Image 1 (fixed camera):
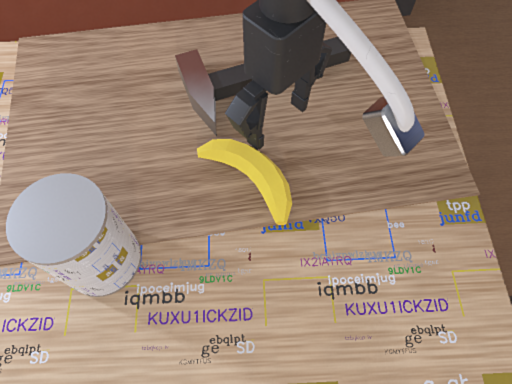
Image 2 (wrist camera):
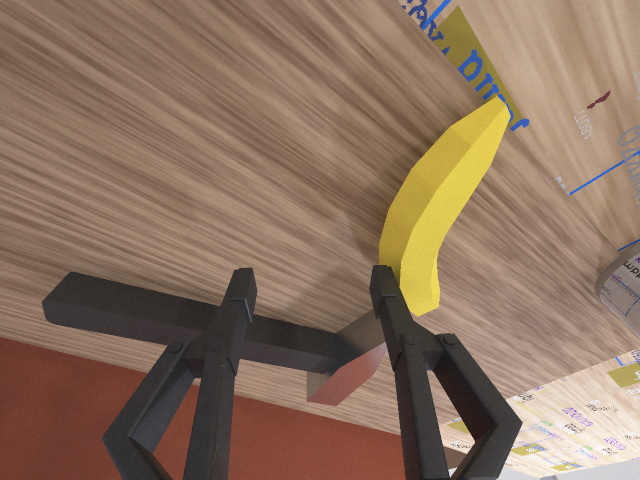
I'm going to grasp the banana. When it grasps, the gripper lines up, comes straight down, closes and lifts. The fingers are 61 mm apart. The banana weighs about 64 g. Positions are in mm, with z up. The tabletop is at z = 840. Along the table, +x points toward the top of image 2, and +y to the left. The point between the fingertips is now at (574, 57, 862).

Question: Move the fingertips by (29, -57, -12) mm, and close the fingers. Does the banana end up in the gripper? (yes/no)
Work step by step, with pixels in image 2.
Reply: Open fingertips: (364, 220) and (484, 218)
Their height above the table: 10 mm
Way in: clear.
The fingers overlap it by 17 mm from their tips.
Width at the pads: 33 mm
Once gripped, the pads press on it about 5° from head-on.
Weight: about 64 g
Center of mass: (421, 240), 15 mm horizontally from the middle of where it's gripped
The pads can hold that.
Answer: yes
